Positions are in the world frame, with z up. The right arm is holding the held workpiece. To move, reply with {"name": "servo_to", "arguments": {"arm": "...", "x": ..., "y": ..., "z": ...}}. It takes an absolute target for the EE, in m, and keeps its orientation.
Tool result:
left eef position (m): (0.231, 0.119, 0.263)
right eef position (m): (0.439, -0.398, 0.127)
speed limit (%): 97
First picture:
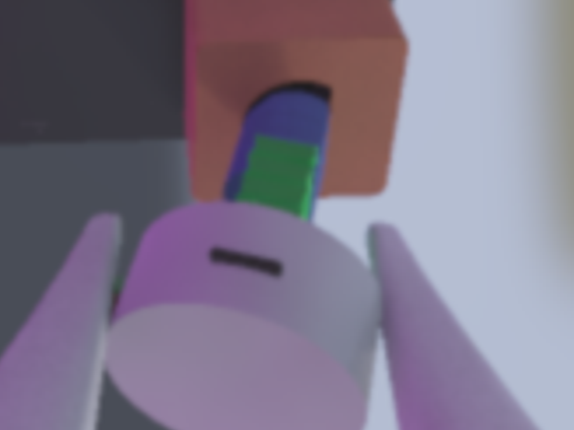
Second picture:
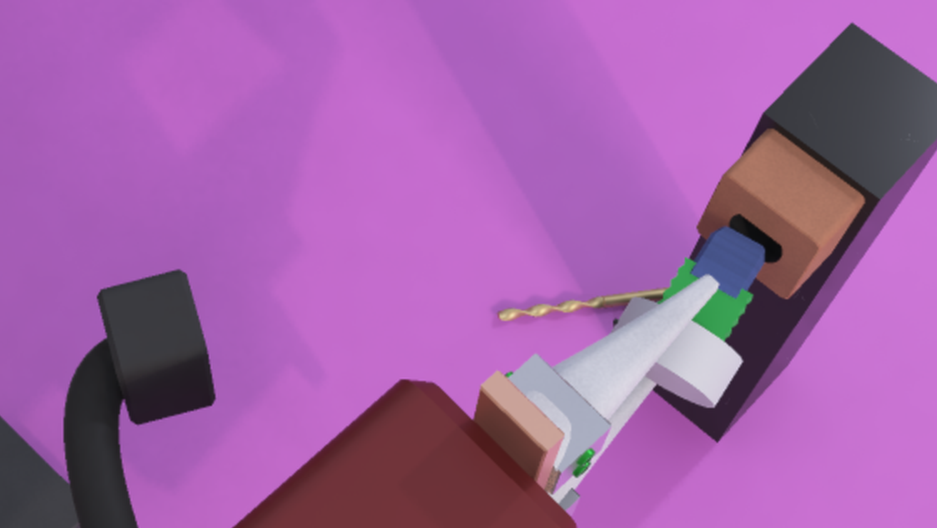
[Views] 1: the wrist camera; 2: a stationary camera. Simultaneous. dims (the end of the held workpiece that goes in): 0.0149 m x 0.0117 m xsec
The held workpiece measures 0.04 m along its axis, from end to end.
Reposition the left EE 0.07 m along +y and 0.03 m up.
{"name": "servo_to", "arguments": {"arm": "left", "x": 0.231, "y": 0.189, "z": 0.293}}
